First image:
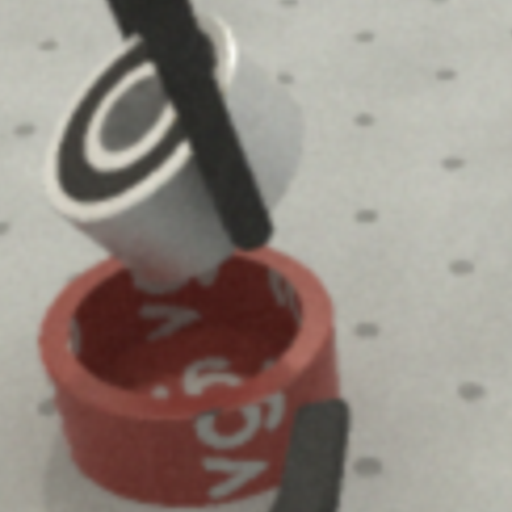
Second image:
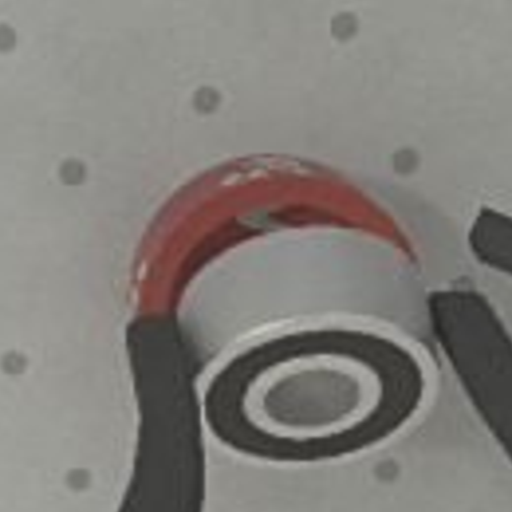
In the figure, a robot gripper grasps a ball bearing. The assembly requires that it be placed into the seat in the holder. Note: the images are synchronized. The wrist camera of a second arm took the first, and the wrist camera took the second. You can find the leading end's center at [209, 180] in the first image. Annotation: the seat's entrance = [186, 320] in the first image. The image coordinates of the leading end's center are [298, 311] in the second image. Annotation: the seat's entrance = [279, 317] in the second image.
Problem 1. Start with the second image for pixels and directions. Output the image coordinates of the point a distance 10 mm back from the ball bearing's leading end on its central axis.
[310, 387]
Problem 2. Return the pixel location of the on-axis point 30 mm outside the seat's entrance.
[326, 396]
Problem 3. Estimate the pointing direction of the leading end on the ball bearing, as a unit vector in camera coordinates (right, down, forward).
[0.00, -0.82, 0.57]
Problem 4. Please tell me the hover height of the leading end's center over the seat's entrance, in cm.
1.67
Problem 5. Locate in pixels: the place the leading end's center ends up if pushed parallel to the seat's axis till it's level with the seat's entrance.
[274, 274]
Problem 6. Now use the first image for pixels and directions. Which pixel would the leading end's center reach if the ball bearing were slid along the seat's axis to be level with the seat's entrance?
[228, 306]
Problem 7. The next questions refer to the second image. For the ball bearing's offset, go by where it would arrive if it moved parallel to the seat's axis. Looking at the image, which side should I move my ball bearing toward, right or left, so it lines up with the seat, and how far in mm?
Right, 0.9 mm
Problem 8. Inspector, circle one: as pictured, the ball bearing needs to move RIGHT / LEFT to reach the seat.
Right
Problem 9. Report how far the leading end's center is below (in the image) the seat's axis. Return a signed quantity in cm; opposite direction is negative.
-0.51
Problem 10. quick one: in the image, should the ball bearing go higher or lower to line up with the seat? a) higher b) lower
b
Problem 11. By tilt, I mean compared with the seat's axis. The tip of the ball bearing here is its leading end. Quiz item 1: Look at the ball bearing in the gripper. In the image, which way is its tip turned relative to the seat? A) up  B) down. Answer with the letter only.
A
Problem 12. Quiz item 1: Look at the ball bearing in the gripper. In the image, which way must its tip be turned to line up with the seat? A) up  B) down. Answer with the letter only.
B
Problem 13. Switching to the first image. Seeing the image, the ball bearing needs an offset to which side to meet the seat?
The left
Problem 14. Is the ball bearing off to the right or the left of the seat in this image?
The right
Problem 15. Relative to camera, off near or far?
Far
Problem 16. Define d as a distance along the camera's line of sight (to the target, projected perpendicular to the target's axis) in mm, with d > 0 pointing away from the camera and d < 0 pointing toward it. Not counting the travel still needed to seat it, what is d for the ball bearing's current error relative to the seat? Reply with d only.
1.5
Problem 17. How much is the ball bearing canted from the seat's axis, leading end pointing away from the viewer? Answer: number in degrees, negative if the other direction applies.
6
